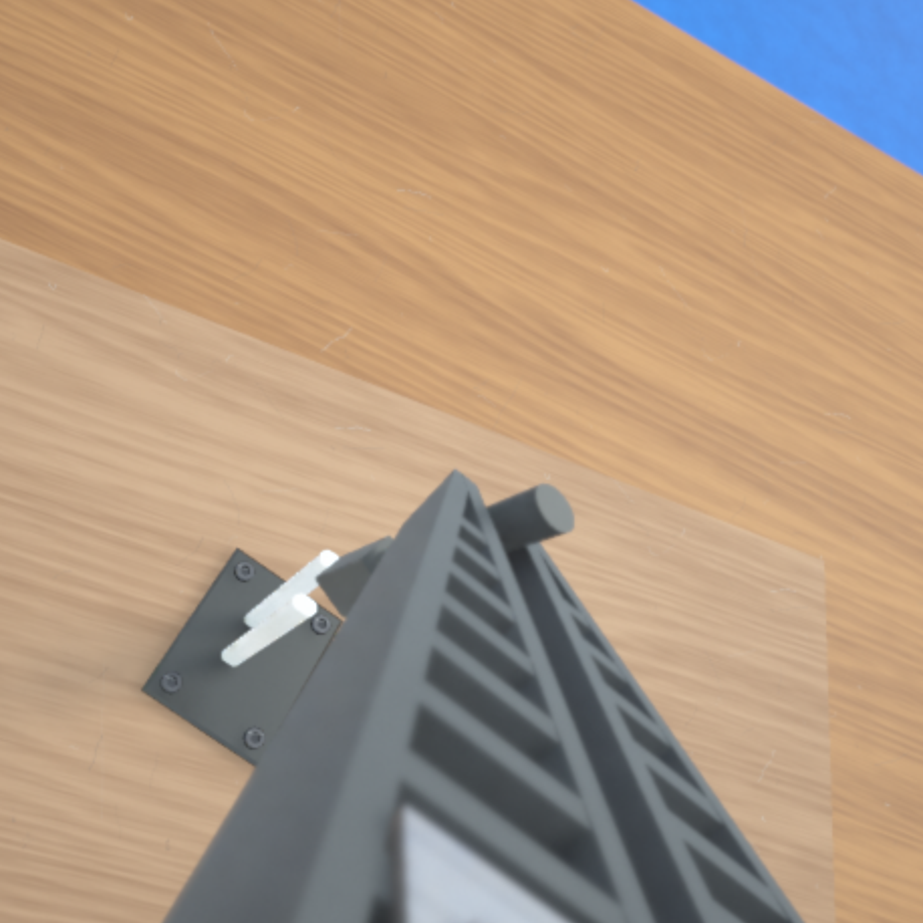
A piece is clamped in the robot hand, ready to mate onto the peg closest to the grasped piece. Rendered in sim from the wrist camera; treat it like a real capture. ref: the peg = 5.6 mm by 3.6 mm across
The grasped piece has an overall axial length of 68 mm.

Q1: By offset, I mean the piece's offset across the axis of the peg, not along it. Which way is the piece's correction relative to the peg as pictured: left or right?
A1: Left

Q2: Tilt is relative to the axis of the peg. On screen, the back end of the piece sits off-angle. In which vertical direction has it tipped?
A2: Down

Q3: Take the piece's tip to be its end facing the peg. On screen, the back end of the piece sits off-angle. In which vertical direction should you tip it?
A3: Up

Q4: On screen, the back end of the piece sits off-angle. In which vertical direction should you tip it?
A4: Up

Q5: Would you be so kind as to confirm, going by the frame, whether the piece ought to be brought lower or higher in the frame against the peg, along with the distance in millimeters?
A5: Higher, 1 mm

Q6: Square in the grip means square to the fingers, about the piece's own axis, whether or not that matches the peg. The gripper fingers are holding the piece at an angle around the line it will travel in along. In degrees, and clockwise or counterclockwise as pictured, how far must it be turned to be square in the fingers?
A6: 18 degrees, counterclockwise

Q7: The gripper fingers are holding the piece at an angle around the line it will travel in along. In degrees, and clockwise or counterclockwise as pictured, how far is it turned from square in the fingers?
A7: 18 degrees, clockwise

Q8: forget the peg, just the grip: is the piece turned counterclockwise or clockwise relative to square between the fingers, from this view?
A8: clockwise

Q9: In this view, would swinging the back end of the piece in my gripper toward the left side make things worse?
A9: No

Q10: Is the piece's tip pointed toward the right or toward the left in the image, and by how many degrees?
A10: Toward the left, 5°

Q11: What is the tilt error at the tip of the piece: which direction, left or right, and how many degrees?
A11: Left, 5°

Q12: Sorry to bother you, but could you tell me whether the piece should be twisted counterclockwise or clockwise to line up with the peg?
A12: Counterclockwise
